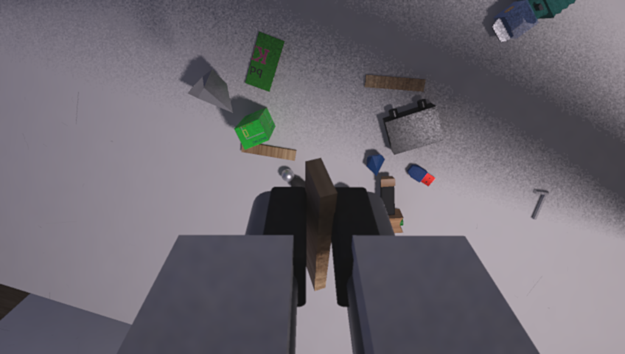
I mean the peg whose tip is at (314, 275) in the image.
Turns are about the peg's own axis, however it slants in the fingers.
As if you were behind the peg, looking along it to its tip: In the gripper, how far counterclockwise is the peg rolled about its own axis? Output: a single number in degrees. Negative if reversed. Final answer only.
18

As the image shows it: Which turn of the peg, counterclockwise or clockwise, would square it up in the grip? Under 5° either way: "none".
clockwise

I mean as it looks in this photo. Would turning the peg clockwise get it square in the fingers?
yes
